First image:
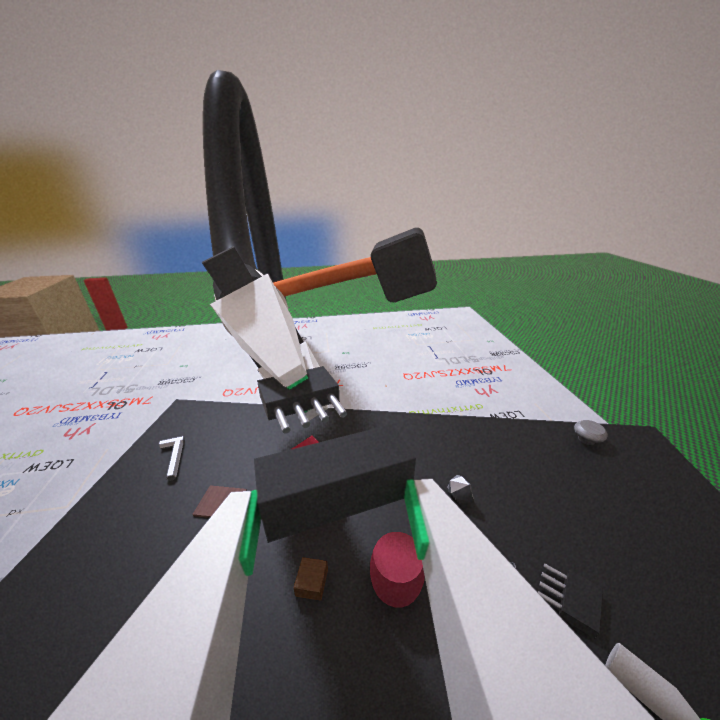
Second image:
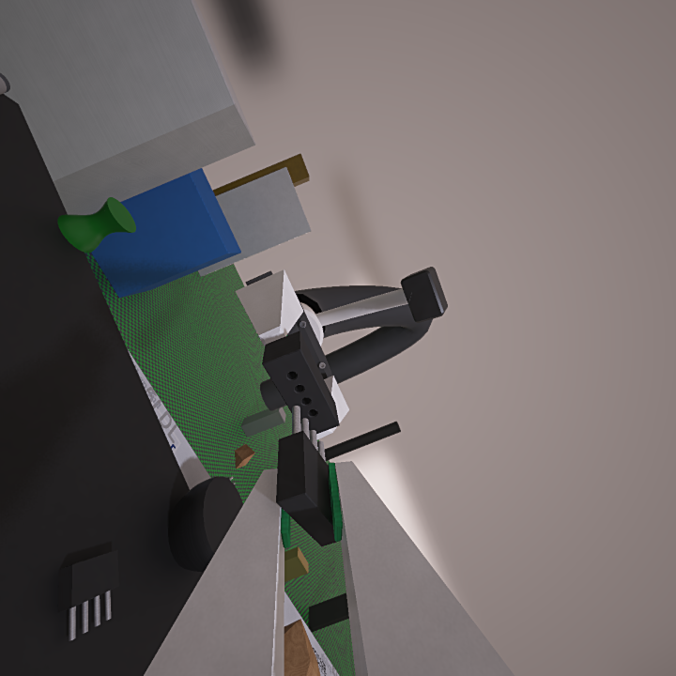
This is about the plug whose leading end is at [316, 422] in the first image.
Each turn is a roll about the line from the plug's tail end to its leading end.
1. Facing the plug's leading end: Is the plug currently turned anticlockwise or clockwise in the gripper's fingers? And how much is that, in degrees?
Clockwise, 22°

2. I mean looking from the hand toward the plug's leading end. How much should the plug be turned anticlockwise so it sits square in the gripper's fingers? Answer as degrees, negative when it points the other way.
-22

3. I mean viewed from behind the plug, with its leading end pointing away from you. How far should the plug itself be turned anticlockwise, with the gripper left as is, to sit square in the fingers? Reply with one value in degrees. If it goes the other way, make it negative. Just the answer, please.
-22

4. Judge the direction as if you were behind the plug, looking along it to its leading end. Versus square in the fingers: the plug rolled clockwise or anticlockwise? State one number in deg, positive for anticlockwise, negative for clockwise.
22
